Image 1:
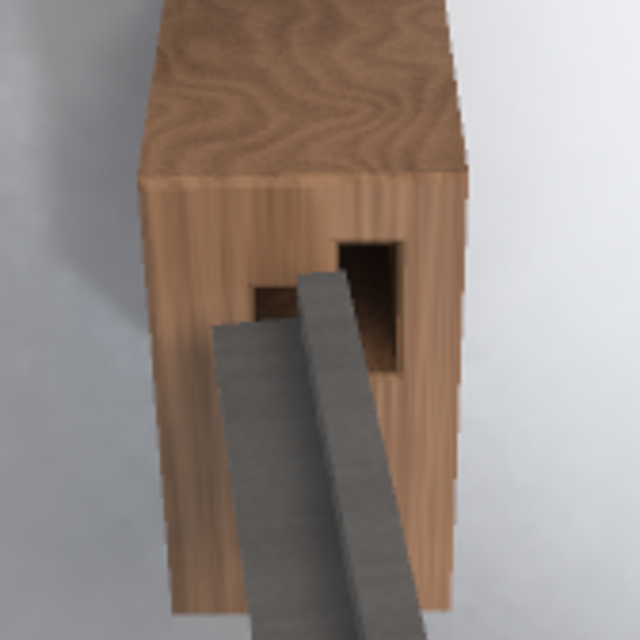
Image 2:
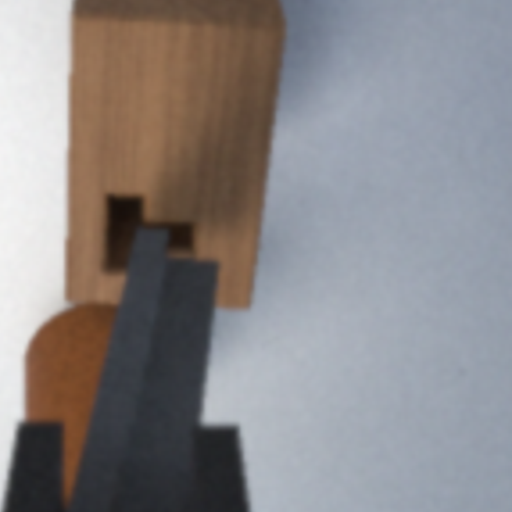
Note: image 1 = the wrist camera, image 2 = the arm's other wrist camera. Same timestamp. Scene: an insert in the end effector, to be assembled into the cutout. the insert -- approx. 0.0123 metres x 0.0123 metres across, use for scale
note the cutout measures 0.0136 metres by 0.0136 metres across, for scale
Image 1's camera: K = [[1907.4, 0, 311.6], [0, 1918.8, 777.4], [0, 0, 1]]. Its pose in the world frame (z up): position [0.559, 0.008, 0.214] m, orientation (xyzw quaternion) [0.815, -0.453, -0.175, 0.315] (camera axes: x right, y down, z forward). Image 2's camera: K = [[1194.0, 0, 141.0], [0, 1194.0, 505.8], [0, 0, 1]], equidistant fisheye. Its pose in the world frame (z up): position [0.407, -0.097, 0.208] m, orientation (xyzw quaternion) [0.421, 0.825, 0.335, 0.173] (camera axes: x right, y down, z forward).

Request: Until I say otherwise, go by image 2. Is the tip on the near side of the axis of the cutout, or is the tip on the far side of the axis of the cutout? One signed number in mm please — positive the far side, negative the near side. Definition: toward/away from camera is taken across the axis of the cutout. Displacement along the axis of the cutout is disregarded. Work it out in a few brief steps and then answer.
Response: Image 2: tip at (178, 265), cutout at (150, 236)
Image 1: tip at (279, 331), cutout at (325, 313)
Let g be the gap along the axis, d the offset away from image 2's camera, and s the offset to the right in image 2
s ≈ 4.1 mm
In image 2 it looks 4.4 mm out along the axis: 0.52 g + 0.85 d - 0.02 s = 4.4
In image 1 it looks 1.6 mm out along the axis: 0.48 g - 0.87 d + 0.07 s = 1.6
Solving: g = 5.8 mm, d = 1.7 mm
Final answer: 1.7
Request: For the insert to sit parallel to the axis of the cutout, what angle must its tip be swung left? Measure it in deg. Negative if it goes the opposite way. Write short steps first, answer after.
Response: Tip at (178, 265)
50 mm back along its center line: (142, 466)
If it were straight, that would be at (186, 497)
The difference has a component of 43.8 px left
At about 8.58 px/mm, that's 43.8 / 8.58 = 5.1 mm
Its rear end leans asin(5.1 / 50) = 6° that way, so its tip points right
Final answer: 6
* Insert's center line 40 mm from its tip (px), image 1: (330, 625)
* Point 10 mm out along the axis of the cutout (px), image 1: (325, 368)
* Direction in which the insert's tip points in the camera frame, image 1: [-0.11, -0.73, 0.68]
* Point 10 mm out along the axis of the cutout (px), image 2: (150, 271)
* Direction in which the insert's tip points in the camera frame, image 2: [0.11, -0.63, 0.77]
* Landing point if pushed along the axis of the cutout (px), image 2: (177, 245)
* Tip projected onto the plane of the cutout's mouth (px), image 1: (280, 300)
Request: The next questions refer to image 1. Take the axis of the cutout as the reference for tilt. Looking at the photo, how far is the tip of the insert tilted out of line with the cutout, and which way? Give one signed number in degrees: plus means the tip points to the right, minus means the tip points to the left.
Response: -6°
